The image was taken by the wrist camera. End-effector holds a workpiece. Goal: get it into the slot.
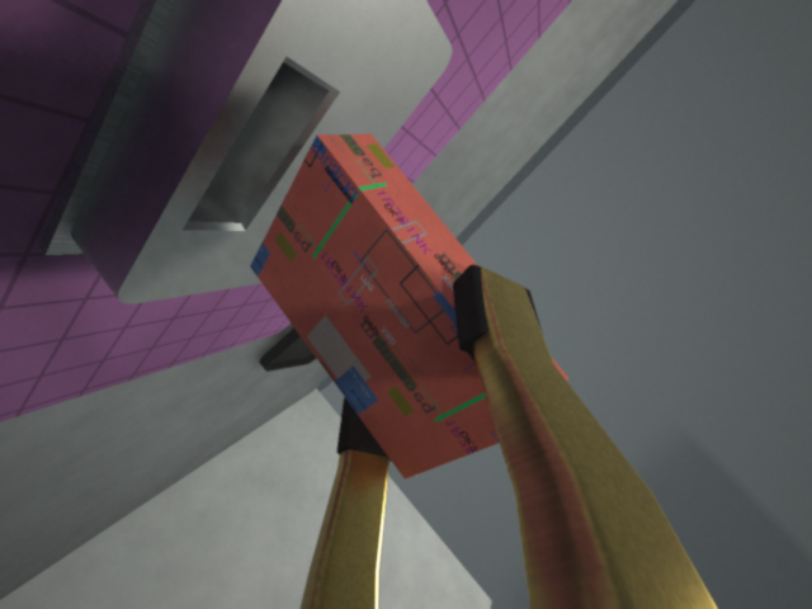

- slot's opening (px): (262, 160)
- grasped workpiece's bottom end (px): (305, 205)
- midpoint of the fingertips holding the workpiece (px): (420, 353)
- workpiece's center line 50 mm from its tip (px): (404, 335)
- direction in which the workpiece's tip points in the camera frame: [-0.61, -0.79, 0.10]
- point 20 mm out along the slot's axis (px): (301, 204)
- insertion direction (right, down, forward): [-0.67, -0.73, 0.14]
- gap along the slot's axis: 21.2 mm
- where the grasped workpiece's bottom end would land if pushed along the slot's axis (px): (263, 158)
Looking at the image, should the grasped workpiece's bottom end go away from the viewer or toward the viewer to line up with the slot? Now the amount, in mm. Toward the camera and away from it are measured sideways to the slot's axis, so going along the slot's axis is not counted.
away, 0.2 mm
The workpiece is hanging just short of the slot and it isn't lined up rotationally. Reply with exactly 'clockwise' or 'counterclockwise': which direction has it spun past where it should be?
counterclockwise
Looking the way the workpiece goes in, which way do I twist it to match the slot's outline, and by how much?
Clockwise, 18°
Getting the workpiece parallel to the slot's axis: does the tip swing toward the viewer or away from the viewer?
away
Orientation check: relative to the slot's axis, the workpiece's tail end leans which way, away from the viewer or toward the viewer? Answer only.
away
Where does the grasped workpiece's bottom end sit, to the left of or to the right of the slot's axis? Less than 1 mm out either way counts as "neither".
neither
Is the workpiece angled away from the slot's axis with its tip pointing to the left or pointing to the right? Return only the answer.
right
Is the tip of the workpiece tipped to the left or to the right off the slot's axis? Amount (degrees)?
right, 4 degrees
